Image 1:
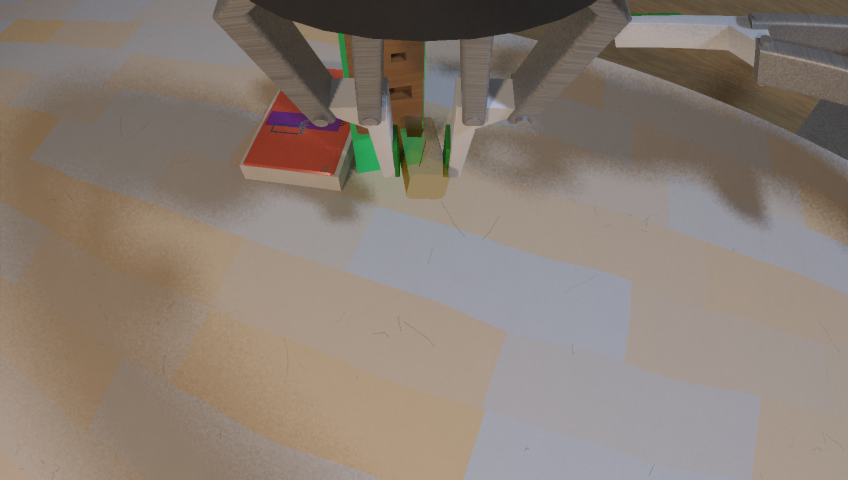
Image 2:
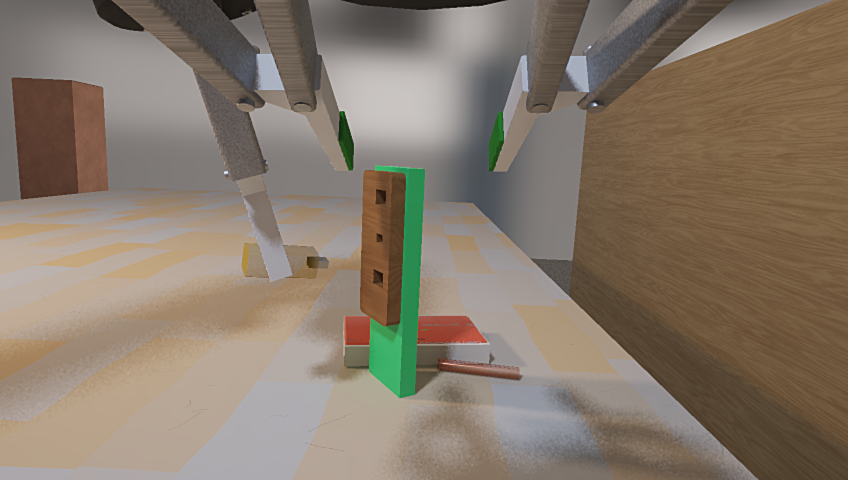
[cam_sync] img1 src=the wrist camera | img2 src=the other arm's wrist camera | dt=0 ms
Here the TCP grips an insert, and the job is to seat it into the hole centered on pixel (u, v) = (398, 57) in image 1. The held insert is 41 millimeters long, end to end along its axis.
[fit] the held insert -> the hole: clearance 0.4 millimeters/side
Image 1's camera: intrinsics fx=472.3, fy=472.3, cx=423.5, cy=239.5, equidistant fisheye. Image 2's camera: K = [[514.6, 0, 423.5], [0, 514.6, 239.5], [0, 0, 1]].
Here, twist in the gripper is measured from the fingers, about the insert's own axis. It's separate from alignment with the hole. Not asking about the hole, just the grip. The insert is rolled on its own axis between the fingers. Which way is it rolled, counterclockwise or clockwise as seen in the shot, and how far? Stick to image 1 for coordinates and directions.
Clockwise, 10°
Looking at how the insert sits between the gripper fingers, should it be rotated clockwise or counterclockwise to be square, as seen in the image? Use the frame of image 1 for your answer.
Counterclockwise
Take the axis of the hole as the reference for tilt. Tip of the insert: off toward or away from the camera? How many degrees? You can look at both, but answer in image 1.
Away, 6°
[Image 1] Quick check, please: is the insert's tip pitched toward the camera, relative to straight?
No
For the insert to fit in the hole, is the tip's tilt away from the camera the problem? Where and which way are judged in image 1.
Yes
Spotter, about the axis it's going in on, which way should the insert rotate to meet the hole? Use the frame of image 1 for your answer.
Counterclockwise
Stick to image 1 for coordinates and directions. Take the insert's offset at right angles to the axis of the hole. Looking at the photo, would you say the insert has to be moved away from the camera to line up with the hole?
No
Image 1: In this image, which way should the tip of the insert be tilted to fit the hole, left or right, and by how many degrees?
Left, 2 degrees
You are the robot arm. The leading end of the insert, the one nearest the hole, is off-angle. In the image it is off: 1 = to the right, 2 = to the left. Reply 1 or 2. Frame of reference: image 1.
1
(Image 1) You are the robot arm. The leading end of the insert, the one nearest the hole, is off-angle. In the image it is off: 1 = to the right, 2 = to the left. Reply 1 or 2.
1
